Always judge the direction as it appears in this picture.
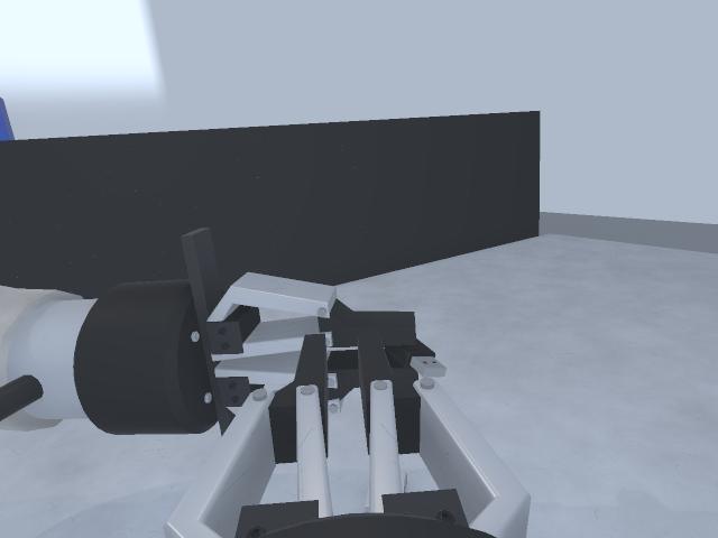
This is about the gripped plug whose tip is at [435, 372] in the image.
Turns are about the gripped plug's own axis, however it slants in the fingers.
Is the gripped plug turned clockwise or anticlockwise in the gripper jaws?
Clockwise
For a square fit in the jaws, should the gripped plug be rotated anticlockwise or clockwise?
Anticlockwise
